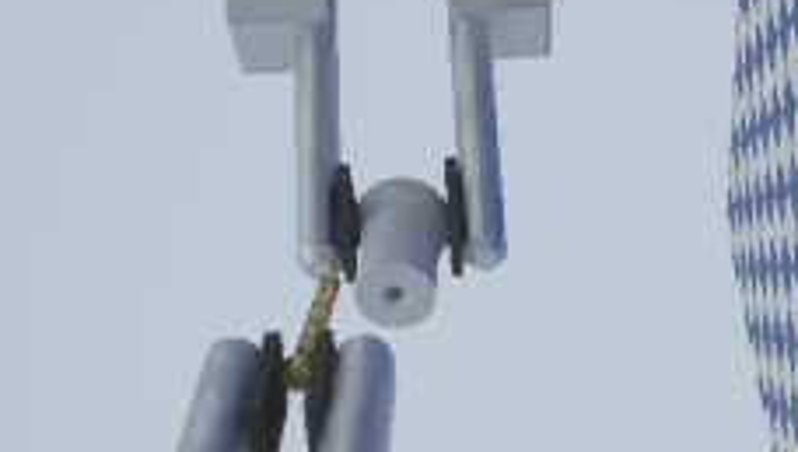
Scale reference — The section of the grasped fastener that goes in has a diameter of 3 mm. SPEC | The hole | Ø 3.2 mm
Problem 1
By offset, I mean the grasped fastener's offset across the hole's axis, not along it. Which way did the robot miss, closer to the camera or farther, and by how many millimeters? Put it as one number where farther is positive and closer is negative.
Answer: -20 mm
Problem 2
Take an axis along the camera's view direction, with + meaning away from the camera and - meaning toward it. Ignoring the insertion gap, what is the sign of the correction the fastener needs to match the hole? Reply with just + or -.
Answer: +
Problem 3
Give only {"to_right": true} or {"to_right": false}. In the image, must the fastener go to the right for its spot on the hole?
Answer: {"to_right": true}
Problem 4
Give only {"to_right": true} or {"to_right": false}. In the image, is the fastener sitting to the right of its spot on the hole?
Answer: {"to_right": false}
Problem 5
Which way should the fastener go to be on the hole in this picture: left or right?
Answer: right
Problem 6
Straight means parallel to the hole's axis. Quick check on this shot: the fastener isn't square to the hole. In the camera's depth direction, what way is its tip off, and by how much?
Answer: Away from the camera, 5°
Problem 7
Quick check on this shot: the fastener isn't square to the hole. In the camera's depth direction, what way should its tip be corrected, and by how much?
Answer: Toward the camera, 5°
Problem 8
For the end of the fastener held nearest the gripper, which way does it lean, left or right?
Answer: left
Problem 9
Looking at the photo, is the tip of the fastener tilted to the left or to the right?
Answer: To the right.
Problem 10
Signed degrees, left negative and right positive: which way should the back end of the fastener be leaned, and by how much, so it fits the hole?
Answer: +5°
